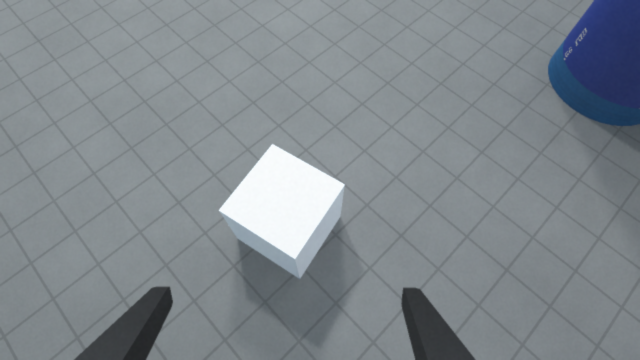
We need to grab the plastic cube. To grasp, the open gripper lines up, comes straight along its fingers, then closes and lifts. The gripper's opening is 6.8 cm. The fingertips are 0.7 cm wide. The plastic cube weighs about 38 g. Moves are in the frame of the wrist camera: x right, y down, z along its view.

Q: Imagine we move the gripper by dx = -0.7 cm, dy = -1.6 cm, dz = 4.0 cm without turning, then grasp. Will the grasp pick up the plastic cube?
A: Yes.

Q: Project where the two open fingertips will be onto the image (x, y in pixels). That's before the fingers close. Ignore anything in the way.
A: [194, 222] and [363, 223]

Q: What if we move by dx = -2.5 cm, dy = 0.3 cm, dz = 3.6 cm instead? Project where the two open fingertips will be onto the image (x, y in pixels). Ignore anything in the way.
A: [144, 273] and [317, 274]

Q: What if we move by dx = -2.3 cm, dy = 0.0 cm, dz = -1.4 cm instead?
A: [58, 311] and [323, 313]
